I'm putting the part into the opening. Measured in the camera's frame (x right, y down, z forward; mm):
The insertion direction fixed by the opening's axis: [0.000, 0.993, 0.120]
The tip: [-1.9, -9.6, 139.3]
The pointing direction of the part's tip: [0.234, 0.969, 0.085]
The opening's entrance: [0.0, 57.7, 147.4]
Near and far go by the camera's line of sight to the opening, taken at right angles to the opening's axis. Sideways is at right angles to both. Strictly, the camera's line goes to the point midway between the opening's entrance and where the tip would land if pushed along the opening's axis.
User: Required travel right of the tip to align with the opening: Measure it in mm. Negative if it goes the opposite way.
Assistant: +1.9
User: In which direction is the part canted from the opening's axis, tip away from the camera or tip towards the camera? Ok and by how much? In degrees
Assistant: towards, 2.0°
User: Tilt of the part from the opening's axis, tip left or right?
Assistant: right
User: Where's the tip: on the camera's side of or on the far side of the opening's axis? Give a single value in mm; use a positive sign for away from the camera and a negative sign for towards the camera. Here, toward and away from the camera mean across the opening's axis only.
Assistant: +0.1
